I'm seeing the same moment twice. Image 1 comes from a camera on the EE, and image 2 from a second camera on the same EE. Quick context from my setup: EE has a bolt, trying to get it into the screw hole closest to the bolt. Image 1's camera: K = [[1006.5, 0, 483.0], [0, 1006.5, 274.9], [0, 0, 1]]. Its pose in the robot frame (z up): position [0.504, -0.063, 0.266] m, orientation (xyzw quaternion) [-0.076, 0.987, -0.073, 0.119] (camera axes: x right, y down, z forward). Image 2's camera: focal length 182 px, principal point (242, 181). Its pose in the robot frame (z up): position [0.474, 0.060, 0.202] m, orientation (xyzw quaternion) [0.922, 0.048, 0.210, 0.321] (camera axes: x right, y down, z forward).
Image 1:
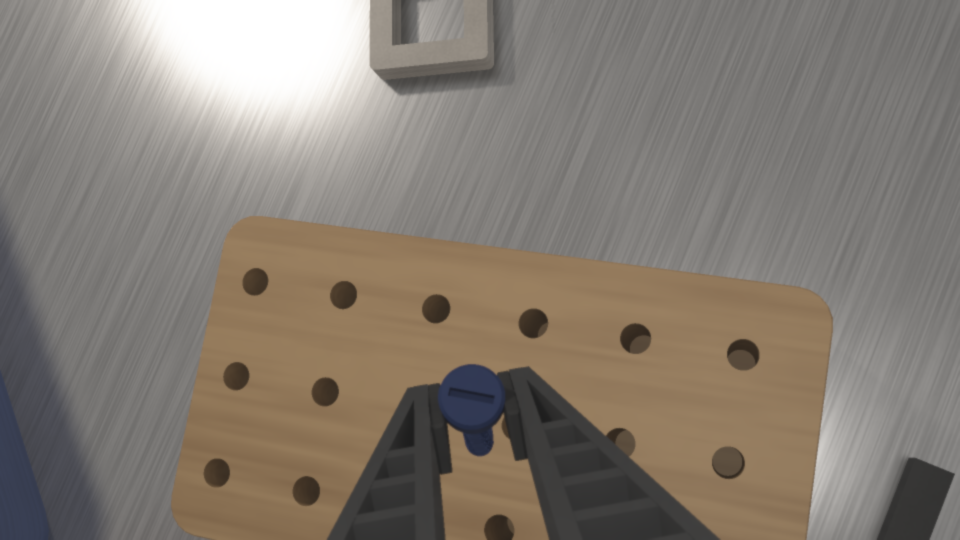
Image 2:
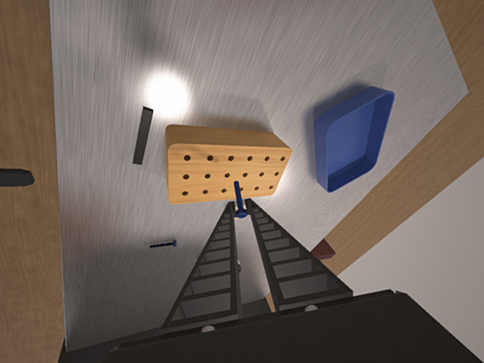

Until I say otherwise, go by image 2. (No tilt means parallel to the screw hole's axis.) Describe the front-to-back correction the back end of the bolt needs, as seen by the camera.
Leaning toward the camera

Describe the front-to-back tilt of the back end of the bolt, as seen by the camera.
Leaning away from the camera

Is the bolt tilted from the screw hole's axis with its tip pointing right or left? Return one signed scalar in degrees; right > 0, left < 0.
14

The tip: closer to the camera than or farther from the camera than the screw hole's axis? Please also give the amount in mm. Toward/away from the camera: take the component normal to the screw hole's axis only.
2.0 mm closer

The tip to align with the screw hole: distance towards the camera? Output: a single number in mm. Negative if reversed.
-2.0

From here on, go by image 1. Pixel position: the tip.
(479, 442)

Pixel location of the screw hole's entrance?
(516, 425)

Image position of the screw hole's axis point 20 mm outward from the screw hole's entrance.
(497, 423)

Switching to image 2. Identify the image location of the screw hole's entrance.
(227, 175)

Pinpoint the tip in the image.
(236, 182)

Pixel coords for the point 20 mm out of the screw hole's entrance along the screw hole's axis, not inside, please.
(232, 186)

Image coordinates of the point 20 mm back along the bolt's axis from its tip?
(238, 197)

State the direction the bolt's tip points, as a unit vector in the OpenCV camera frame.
[-0.15, -0.77, 0.62]

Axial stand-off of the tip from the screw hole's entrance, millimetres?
19.0 mm

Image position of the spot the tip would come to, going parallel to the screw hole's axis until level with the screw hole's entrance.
(230, 172)

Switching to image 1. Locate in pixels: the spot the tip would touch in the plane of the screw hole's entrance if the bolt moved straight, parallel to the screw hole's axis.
(498, 443)
